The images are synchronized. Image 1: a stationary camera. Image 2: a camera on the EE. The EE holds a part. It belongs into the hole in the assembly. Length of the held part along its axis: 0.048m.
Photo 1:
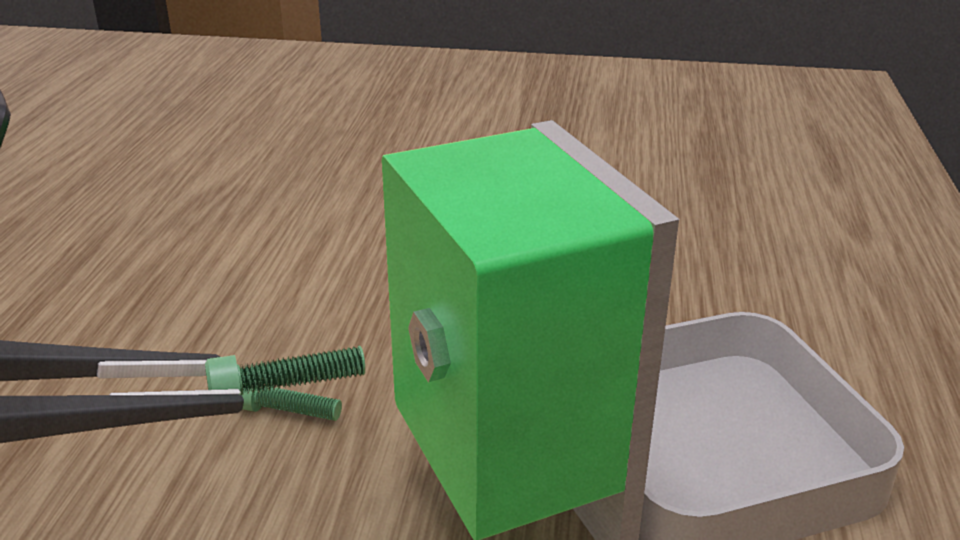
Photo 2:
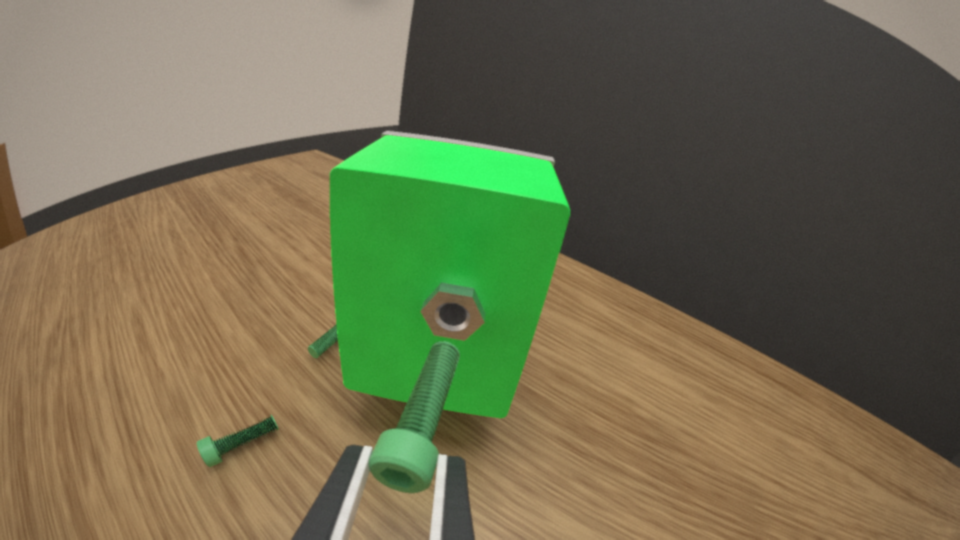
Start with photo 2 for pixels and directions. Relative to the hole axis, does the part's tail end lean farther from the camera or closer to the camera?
Closer
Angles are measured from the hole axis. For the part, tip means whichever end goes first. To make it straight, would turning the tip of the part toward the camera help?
Yes
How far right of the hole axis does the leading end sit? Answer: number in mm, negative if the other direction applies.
0.4
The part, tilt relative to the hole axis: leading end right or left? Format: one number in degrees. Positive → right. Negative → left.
6
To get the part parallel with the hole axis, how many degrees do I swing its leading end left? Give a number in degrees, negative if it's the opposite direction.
6
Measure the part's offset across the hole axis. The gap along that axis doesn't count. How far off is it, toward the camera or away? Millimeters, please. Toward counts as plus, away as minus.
+1.0 mm
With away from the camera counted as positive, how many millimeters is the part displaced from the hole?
-1.0 mm
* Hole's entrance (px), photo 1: [420, 347]
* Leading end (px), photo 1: [362, 360]
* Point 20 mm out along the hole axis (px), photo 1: [362, 362]
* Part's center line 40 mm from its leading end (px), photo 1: [234, 380]
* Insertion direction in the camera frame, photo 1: [0.91, -0.21, 0.35]
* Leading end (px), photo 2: [445, 352]
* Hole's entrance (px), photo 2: [452, 317]
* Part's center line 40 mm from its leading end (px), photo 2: [407, 452]
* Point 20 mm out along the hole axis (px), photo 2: [443, 354]
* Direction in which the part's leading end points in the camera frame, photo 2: [0.17, -0.45, 0.88]
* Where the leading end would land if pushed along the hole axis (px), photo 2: [453, 315]
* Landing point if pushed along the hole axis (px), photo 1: [421, 345]
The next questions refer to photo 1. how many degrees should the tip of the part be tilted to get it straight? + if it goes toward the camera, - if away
-3°
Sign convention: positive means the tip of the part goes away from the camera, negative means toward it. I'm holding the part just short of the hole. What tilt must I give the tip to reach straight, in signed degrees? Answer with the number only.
3
